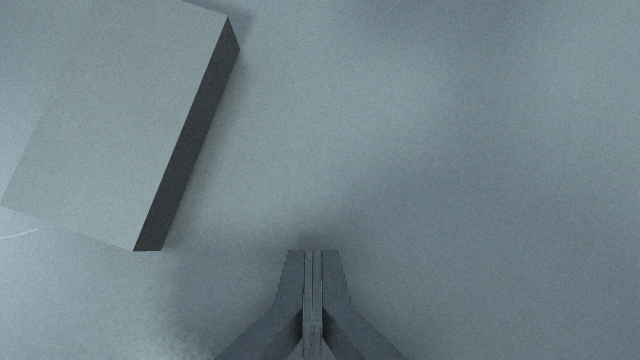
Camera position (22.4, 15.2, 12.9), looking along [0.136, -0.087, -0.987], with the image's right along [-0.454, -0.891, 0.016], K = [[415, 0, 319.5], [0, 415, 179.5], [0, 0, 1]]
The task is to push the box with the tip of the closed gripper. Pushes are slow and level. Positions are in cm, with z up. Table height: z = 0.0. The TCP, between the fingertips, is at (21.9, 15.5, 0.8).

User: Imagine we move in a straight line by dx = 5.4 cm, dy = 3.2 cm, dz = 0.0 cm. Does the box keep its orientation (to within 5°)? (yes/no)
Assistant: no

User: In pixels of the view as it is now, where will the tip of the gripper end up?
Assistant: (136, 148)

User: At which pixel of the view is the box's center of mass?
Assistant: (134, 117)
